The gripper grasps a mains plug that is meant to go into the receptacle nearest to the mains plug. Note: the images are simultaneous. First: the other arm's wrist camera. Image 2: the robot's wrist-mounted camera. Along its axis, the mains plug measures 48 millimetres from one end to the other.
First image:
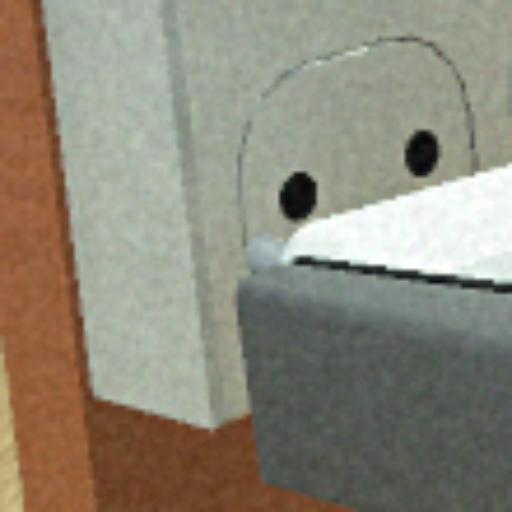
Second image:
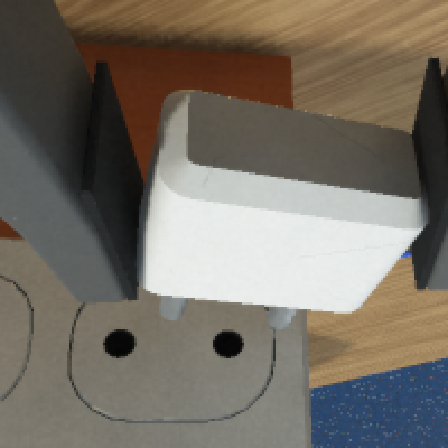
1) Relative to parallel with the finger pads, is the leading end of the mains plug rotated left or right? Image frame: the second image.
left
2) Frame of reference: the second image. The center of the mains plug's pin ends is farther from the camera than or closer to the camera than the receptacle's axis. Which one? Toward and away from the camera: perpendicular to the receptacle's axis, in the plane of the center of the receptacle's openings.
farther
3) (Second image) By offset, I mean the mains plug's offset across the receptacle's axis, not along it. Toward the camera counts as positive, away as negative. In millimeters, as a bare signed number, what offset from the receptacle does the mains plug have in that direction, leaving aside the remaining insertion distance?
-2.8
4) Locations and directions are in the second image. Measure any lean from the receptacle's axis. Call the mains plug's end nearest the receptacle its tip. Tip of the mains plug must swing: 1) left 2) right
2
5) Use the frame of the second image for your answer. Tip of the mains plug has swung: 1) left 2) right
1
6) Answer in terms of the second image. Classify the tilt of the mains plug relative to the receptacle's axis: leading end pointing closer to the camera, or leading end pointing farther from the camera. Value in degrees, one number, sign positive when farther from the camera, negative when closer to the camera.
-0.3
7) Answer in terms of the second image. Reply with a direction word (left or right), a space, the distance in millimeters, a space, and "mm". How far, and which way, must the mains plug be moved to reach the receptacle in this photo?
left 9.1 mm
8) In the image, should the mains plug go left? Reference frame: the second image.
Yes
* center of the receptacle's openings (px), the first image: x=361, y=174
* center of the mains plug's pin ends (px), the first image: x=335, y=230
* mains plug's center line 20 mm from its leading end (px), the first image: x=432, y=267
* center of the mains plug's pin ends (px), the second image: x=225, y=315
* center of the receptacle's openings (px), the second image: x=174, y=343
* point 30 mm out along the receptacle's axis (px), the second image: x=164, y=259
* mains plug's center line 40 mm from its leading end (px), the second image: x=290, y=182
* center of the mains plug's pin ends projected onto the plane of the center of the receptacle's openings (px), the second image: x=225, y=326
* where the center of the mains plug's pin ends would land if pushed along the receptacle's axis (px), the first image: x=306, y=225
